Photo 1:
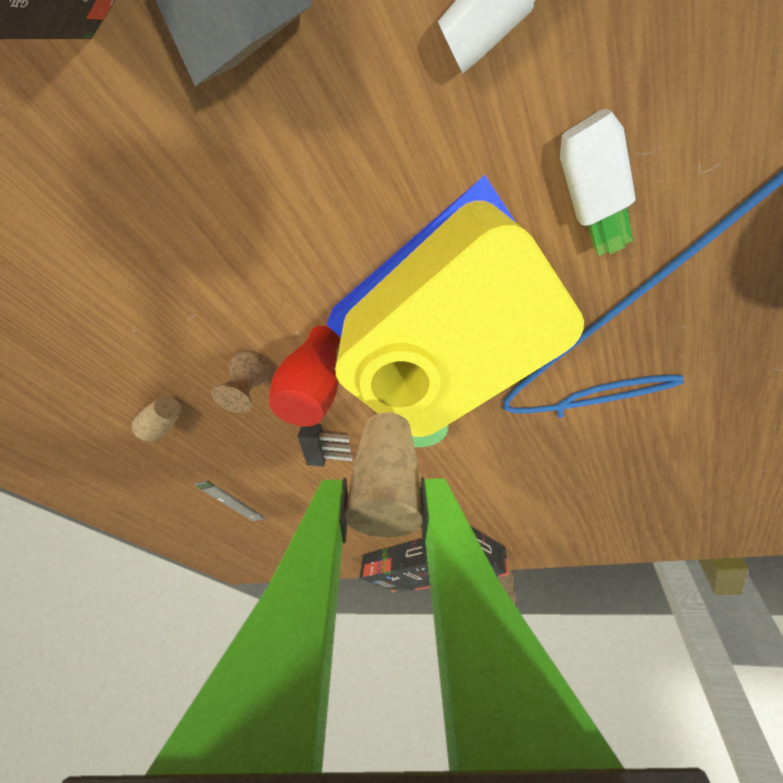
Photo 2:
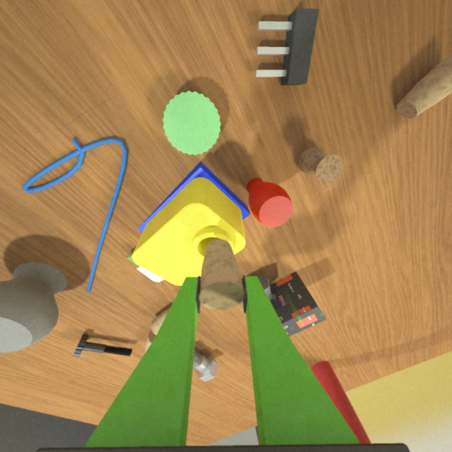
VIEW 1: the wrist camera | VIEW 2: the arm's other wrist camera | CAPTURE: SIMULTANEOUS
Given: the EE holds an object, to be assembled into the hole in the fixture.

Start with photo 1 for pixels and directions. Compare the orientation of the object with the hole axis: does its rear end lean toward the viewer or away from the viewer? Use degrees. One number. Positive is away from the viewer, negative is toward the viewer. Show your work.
Tip at (387, 427)
30 mm back along its center line: (384, 500)
If it were straight, that would be at (389, 497)
The difference has a component of 3.8 px away from the viewer
At about 1.89 px/mm, that's 3.8 / 1.89 = 2.0 mm
Its rear end leans asin(2.0 / 30) = 4° that way, so its tip points toward the viewer
So: 4
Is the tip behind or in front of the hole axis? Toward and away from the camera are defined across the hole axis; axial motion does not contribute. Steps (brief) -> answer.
Photo 1: tip at (387, 427), hole at (400, 385)
Photo 2: tip at (218, 249), hole at (212, 248)
Let g be the gap along the axis, d the offset away from photo 1's camera, and s the offset to the right in photo 1
s ≈ -5.3 mm
In photo 1 it looks 15.6 mm out along the axis: 0.62 g + 0.79 d + 0.03 s = 15.6
In photo 2 it looks 0.3 mm out along the axis: 0.71 g - 0.7 d + 0.08 s = 0.3
Solving: g = 11.7 mm, d = 10.8 mm
So: behind
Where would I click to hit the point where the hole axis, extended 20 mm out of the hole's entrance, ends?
(402, 421)
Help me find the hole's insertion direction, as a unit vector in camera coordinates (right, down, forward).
[-0.01, -0.62, 0.78]
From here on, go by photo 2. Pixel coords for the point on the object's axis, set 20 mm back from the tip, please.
(220, 272)
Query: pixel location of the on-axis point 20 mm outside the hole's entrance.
(211, 270)
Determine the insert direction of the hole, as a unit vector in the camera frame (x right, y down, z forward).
[-0.01, -0.62, 0.78]
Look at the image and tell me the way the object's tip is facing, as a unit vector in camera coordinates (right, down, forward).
[-0.06, -0.56, 0.82]
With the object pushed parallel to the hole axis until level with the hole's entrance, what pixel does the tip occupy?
(218, 237)
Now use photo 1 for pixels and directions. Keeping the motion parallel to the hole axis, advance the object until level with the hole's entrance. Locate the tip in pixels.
(387, 407)
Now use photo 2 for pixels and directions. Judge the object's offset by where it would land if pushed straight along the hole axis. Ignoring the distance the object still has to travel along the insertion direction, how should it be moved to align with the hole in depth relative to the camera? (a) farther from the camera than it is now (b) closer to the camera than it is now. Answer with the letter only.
a
